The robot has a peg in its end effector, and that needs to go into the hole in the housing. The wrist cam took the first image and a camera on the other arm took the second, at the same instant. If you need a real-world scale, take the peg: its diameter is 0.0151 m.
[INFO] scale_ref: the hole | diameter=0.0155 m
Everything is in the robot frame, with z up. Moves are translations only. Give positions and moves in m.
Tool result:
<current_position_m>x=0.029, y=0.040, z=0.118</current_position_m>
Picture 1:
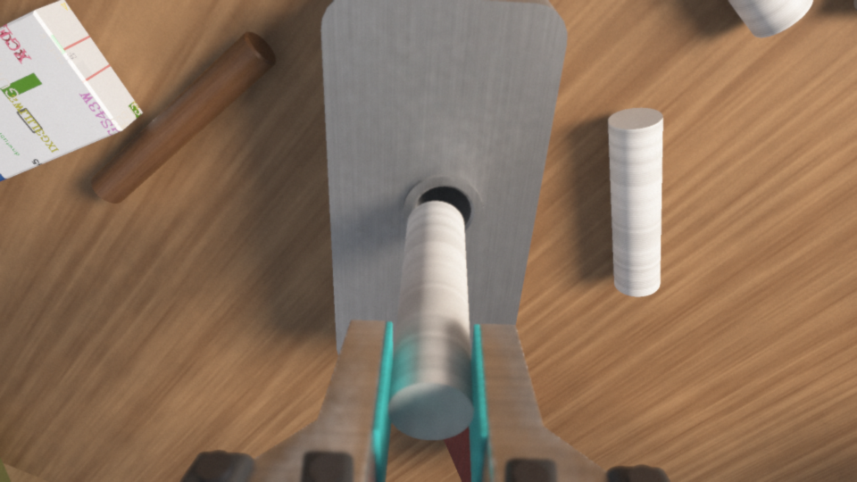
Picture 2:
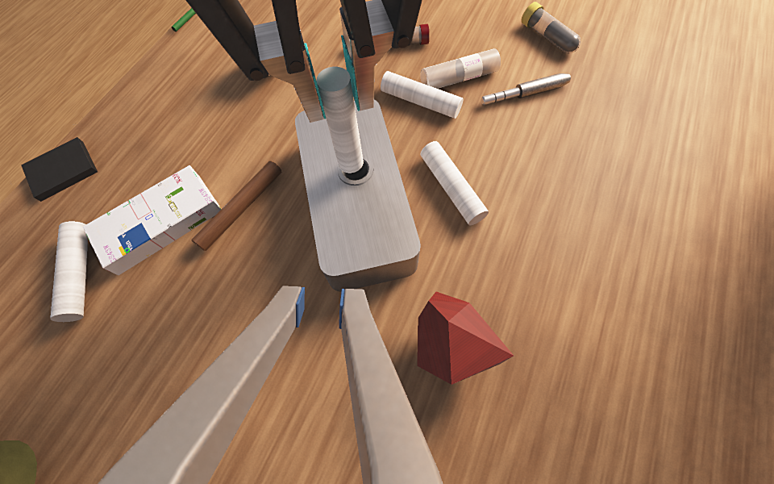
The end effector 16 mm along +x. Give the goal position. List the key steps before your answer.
Now at x=0.029, y=0.040, z=0.118
Move by x=0.016, y=0.000, z=0.000
x: 0.029 + 0.016 = 0.045
y: 0.040 + 0.000 = 0.040
z: 0.118 + 0.000 = 0.118
=> x=0.045, y=0.040, z=0.118

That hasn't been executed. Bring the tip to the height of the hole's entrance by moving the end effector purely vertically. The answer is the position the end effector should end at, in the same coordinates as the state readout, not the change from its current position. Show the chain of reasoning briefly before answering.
Now at x=0.029, y=0.040, z=0.118
Move by x=0.000, y=0.000, z=-0.007
x: 0.029 + 0.000 = 0.029
y: 0.040 + 0.000 = 0.040
z: 0.118 - 0.007 = 0.111
=> x=0.029, y=0.040, z=0.111
